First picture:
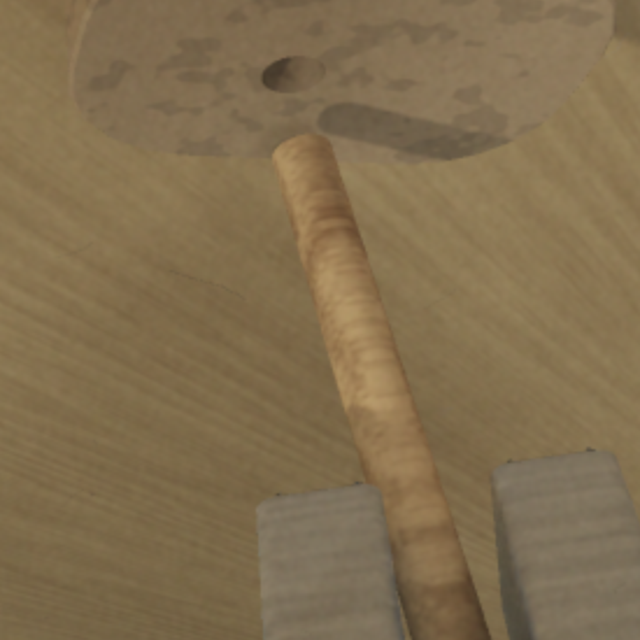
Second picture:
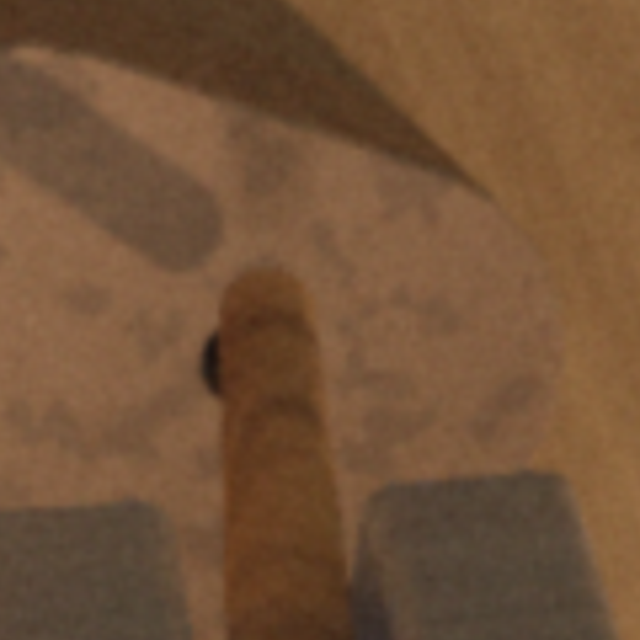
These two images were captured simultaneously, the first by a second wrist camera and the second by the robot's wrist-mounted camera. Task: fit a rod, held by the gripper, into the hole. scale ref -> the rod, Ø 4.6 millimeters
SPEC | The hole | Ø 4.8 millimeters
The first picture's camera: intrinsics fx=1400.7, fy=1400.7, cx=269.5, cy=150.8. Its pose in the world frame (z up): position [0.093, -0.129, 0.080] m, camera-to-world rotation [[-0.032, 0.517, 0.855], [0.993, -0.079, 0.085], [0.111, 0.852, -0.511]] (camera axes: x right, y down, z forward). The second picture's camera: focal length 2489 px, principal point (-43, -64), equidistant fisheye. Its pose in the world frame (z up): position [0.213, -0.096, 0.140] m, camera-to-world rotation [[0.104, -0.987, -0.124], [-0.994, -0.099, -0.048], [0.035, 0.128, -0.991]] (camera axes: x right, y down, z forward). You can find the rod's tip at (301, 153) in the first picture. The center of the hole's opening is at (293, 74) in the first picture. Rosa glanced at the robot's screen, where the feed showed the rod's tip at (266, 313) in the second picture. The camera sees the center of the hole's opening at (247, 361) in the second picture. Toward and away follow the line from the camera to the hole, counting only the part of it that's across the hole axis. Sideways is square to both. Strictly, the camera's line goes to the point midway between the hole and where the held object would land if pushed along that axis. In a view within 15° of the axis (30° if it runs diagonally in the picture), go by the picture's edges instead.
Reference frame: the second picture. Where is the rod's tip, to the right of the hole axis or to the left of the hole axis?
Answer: right

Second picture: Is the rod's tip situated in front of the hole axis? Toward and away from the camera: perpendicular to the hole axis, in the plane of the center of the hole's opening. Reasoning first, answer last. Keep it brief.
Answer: The second picture: leading end at (266, 313), hole at (247, 361)
The first picture: leading end at (301, 153), hole at (293, 74)
Let g be the gap along the axis, d the offset away from the second picture's camera, and s the offset to the right in the second picture
s ≈ 1.9 mm
In the second picture it looks -1.6 mm out along the axis: 0.33 g + 0.94 d - 0.02 s = -1.6
In the first picture it looks 5.8 mm out along the axis: 0.83 g - 0.49 d + 0.25 s = 5.8
Solving: g = 4.5 mm, d = -3.2 mm
Final answer: yes
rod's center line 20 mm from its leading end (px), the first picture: (374, 391)
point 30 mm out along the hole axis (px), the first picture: (350, 469)
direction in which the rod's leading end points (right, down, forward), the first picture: [-0.23, -0.78, 0.58]
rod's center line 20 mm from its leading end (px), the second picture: (279, 489)
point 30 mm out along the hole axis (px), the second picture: (362, 590)
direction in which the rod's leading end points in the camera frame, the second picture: [0.09, -0.21, 0.97]
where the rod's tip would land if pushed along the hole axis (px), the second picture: (252, 288)
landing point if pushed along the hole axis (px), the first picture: (294, 102)

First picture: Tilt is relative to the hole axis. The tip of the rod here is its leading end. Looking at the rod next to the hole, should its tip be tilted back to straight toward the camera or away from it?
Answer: Its tip should be tilted back toward the camera.

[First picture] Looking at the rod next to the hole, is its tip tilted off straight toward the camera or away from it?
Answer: Its tip is tilted off away from the camera.

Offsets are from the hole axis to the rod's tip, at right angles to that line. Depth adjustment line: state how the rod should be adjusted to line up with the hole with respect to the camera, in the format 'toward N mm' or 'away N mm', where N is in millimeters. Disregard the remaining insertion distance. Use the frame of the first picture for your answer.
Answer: toward 3.8 mm

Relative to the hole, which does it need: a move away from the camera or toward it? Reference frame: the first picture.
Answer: toward
